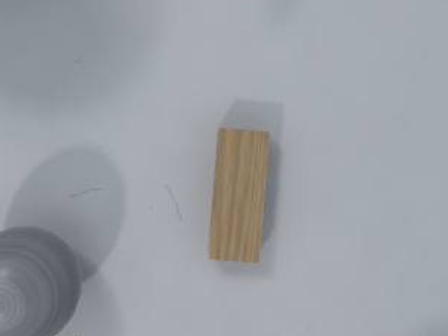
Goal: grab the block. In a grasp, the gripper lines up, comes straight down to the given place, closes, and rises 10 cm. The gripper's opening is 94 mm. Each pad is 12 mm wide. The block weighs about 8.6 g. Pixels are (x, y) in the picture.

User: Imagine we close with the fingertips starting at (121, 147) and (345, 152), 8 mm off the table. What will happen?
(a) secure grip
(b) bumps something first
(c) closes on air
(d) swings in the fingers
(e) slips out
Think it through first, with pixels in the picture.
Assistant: Way in: clear.
The fingers overlap it by 5 mm from their tips.
Width at the pads: 20 mm
Once gripped, the pads press on it head-on.
Weight: about 8.6 g
Center of mass: (238, 193), 19 mm horizontally from the middle of where it's gripped
The pads can hold that.
Answer: a
